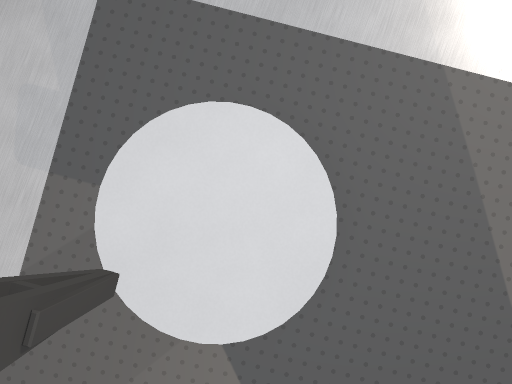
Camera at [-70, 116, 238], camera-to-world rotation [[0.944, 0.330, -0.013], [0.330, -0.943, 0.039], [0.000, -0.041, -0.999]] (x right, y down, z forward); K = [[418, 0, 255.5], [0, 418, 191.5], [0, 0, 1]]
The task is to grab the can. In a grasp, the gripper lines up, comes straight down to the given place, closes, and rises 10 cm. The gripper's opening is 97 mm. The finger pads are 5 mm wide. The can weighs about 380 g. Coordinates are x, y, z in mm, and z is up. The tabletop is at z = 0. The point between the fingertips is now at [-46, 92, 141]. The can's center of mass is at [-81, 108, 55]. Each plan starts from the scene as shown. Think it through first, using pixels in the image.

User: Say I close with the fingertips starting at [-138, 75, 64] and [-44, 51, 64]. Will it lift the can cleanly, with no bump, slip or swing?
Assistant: Open fingertips: [67, 248] and [264, 378]
Their height above the table: 64 mm
Way in: clear.
Between the pads: nothing. They close 6 mm to the side of it.
Answer: No

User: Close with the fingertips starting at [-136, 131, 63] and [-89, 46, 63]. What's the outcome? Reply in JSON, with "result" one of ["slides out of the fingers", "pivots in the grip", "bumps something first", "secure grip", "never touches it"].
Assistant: Open fingertips: [121, 123] and [158, 353]
Their height above the table: 63 mm
Way in: clear.
The fingers overlap it by 47 mm from their tips.
They meet a corner or a slope.
That's too steep for friction to hold.
Answer: {"result": "slides out of the fingers"}
